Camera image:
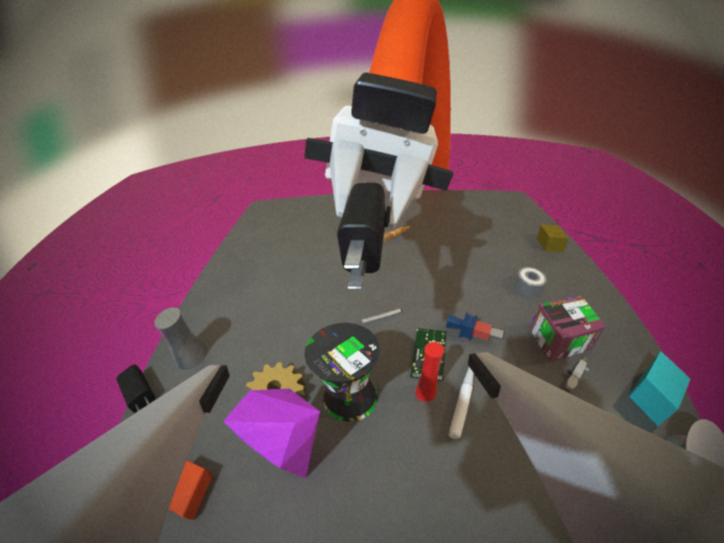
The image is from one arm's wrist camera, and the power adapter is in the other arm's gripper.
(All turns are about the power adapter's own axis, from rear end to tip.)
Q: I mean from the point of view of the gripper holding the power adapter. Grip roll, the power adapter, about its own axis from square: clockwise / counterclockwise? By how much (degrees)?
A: Clockwise, 15 degrees

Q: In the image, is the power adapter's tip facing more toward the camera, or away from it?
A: Toward

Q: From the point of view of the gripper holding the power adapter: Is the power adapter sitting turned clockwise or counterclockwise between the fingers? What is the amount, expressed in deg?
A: Clockwise, 15 degrees
